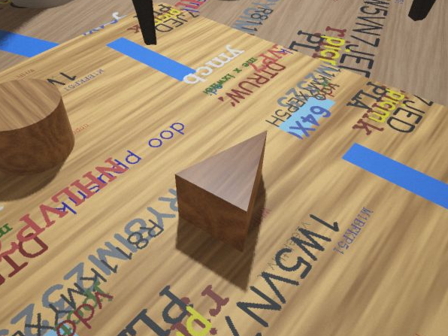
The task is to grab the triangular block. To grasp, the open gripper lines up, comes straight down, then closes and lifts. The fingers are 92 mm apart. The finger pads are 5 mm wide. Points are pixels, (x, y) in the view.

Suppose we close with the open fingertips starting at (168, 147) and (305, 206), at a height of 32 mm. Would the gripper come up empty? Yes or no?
No
